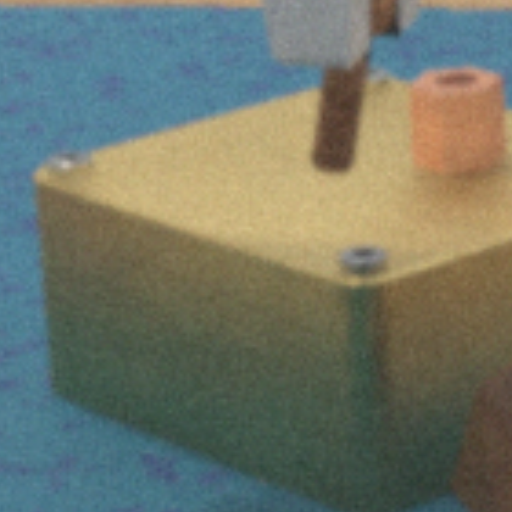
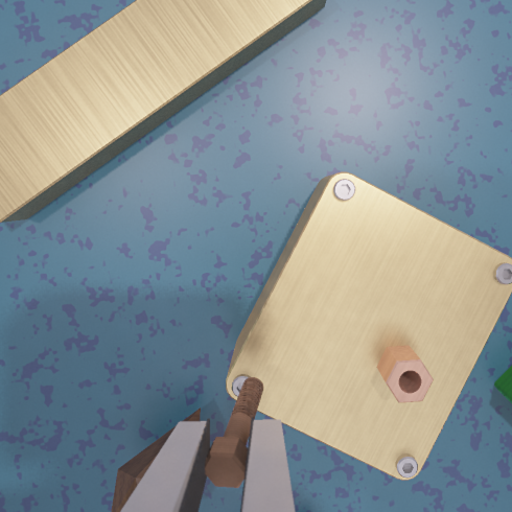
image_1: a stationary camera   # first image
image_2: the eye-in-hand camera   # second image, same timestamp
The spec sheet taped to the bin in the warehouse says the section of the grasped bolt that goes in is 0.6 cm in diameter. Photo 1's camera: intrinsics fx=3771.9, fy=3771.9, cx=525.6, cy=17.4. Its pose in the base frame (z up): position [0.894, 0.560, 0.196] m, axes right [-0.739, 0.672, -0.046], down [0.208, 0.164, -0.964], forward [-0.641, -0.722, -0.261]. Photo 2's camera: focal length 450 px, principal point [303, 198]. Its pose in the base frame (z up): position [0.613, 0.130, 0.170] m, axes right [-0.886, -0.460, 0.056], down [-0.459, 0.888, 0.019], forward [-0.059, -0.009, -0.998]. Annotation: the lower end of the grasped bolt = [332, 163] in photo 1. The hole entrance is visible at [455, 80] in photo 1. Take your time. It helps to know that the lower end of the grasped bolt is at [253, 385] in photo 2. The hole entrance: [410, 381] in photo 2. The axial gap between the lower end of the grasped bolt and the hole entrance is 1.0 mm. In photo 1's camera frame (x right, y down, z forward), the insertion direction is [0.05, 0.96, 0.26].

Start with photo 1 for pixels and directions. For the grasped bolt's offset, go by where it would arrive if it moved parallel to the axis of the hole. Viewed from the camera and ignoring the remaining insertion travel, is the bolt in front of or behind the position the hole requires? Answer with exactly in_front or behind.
in_front

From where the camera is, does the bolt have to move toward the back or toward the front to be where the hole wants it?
back

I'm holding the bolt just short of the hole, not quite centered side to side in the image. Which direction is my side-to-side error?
Leftward.

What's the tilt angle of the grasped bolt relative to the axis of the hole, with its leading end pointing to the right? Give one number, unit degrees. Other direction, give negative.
-10

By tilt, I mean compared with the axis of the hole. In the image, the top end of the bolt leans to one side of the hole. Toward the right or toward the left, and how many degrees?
Toward the right, 10°

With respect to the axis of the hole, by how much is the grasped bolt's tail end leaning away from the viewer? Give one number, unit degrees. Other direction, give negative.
-16

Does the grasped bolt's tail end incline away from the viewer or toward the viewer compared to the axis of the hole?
toward
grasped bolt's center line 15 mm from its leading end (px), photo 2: [239, 427]
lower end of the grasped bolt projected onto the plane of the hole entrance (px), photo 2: [253, 383]
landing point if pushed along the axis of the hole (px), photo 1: [332, 170]
